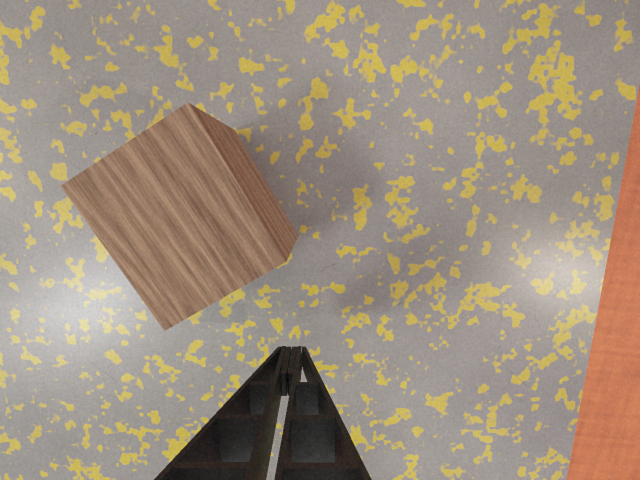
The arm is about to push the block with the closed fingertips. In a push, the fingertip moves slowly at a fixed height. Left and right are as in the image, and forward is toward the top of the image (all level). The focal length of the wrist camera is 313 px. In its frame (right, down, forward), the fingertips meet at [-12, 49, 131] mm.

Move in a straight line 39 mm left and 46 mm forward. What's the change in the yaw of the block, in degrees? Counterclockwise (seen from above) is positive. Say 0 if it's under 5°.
-31

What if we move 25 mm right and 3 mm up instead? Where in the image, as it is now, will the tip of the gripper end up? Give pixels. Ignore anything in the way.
[351, 361]

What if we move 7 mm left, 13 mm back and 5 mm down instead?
[277, 378]

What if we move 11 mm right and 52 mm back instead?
[318, 462]
